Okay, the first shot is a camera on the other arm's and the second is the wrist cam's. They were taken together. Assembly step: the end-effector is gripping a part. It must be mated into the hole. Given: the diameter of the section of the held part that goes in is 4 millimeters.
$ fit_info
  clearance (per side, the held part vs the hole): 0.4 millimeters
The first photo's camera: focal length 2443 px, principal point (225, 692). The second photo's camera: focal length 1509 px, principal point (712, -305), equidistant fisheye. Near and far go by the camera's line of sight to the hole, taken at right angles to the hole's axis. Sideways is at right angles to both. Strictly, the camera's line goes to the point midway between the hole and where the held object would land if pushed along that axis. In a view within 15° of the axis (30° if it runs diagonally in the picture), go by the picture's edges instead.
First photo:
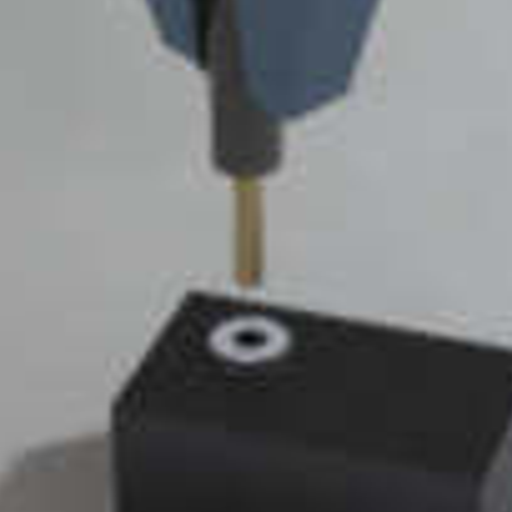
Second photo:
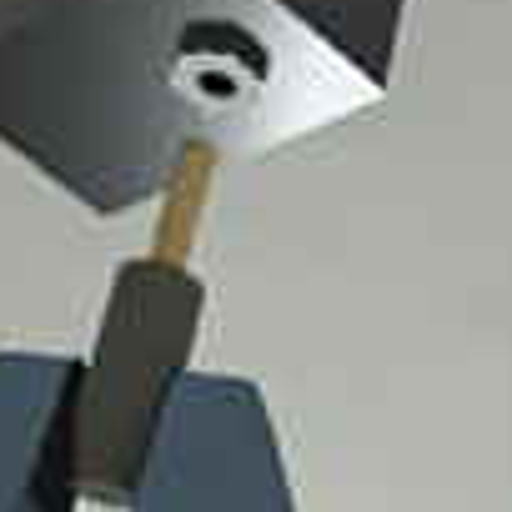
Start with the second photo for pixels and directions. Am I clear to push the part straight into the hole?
Yes. It's lined up and straight, so guide it straight in.

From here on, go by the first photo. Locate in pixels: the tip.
(249, 283)

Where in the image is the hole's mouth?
(249, 339)

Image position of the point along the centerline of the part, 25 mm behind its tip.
(246, 109)

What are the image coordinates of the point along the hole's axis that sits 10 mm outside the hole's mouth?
(249, 274)

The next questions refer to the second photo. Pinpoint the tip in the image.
(201, 145)

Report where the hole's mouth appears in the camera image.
(217, 84)

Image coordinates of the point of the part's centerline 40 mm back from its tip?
(108, 479)

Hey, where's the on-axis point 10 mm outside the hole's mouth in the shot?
(196, 155)

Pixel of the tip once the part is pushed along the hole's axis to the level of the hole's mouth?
(219, 85)

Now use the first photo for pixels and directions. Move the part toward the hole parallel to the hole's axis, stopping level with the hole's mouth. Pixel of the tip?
(249, 338)
